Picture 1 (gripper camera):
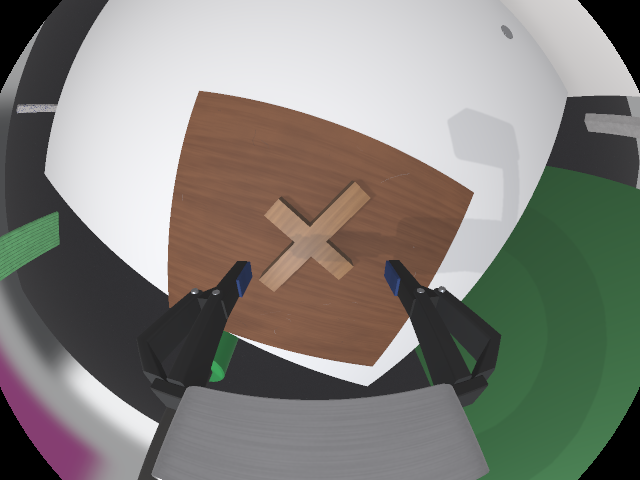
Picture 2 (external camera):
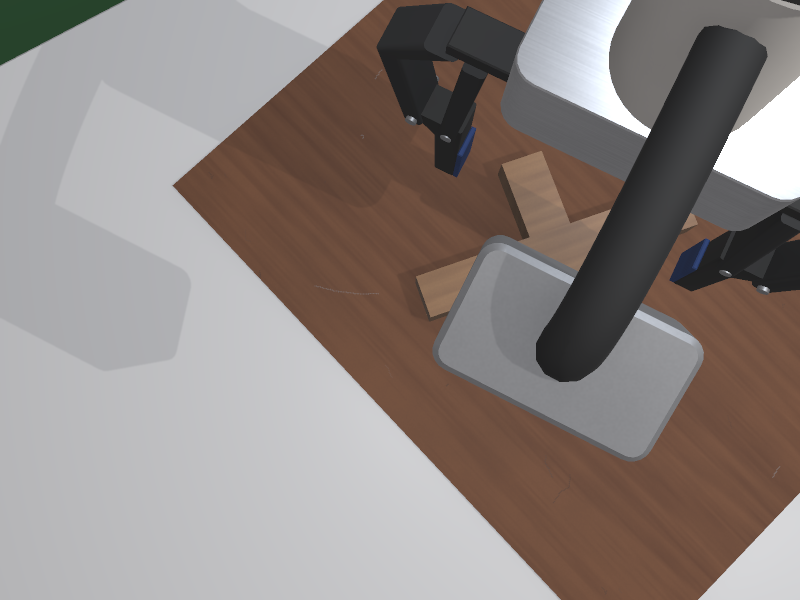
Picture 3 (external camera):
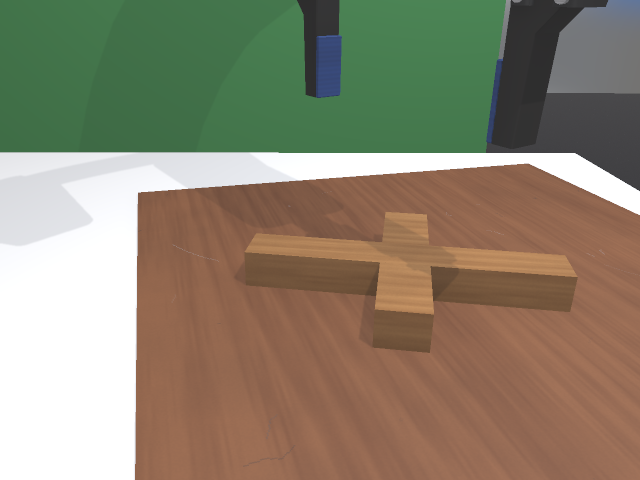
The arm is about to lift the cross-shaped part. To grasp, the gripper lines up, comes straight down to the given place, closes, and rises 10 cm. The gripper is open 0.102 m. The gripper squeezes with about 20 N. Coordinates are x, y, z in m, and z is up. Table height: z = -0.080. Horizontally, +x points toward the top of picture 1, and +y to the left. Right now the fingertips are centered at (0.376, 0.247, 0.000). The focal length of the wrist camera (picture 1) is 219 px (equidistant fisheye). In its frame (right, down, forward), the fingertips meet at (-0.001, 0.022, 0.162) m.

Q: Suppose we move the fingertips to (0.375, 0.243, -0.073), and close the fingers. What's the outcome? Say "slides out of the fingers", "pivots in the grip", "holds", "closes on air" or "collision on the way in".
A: holds

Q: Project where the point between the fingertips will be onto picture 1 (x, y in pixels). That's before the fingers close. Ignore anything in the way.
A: (321, 237)

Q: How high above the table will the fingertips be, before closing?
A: 0.007 m

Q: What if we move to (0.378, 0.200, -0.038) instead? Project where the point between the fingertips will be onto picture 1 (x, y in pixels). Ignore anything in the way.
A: (368, 246)

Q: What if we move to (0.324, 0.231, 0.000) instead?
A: (336, 322)

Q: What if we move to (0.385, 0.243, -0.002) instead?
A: (323, 257)

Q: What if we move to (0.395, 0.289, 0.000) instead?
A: (259, 245)
